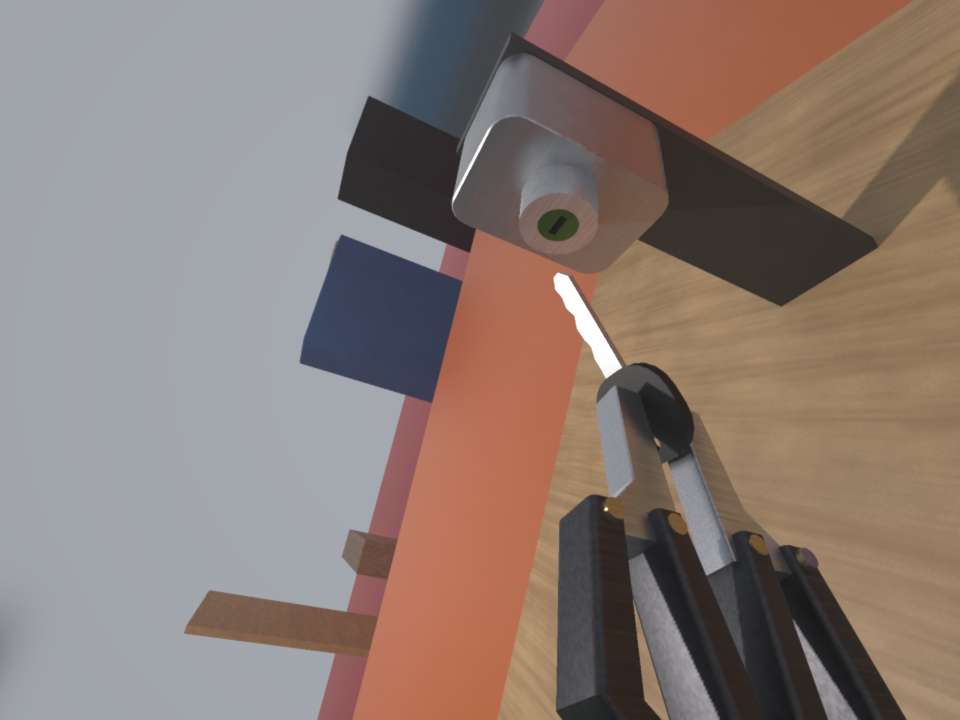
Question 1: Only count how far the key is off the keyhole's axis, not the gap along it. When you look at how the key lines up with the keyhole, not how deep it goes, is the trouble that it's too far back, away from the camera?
Yes
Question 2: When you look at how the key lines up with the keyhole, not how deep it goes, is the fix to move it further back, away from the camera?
No
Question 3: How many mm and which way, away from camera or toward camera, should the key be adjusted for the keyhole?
0.7 mm toward the camera.
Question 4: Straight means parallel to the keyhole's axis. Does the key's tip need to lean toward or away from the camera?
It needs to lean away from the camera.
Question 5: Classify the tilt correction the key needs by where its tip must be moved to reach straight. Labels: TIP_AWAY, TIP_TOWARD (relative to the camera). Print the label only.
TIP_AWAY
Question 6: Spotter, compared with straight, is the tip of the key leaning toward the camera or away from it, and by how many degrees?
Toward the camera, 19°
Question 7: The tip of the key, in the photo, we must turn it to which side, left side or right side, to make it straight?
right
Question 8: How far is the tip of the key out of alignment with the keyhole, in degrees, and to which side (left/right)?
29 degrees, left
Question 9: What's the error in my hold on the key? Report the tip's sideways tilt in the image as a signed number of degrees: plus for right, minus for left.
-29°
